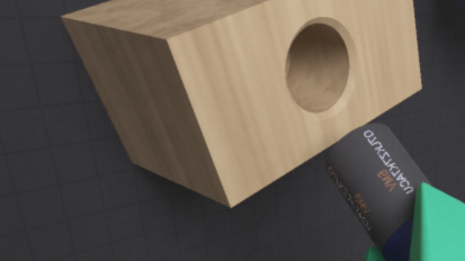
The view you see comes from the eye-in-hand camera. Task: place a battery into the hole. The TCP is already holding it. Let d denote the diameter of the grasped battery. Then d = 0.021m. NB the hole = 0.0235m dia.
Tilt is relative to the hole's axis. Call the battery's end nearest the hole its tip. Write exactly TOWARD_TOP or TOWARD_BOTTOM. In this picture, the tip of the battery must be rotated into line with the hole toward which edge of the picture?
TOWARD_BOTTOM
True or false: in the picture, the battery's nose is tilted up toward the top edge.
True
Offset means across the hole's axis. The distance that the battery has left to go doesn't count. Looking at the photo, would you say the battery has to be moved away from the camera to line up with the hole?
No
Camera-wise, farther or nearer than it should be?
Farther
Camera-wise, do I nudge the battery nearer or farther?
nearer
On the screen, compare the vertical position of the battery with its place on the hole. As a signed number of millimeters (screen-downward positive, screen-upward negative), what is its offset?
+18.5 mm
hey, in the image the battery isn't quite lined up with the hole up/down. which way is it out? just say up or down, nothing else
down
